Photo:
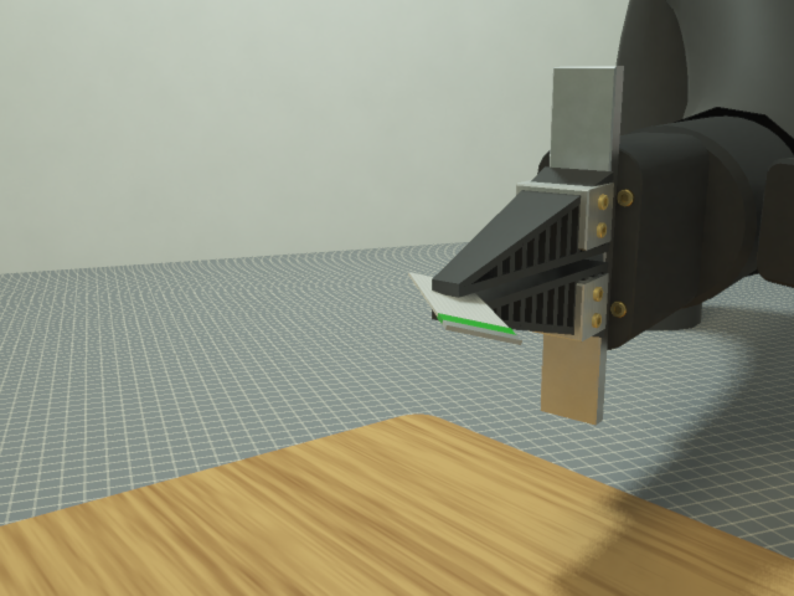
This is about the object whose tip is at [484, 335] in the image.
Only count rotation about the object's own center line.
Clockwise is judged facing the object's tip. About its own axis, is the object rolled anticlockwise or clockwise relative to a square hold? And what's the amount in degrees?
14 degrees clockwise
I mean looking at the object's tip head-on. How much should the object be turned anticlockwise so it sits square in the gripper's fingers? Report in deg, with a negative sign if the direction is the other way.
14
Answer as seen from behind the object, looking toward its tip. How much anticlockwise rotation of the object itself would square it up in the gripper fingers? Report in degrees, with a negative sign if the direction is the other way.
-14
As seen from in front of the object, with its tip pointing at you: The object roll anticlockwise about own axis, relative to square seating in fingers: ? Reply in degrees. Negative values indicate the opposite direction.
-14
